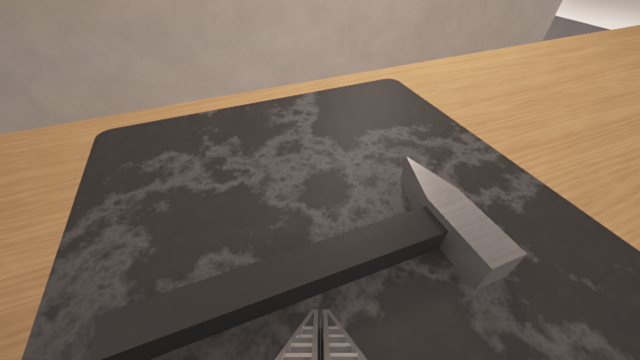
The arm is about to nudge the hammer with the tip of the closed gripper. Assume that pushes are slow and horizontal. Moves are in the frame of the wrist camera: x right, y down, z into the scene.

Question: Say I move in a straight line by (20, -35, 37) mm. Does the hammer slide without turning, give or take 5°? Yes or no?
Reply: No
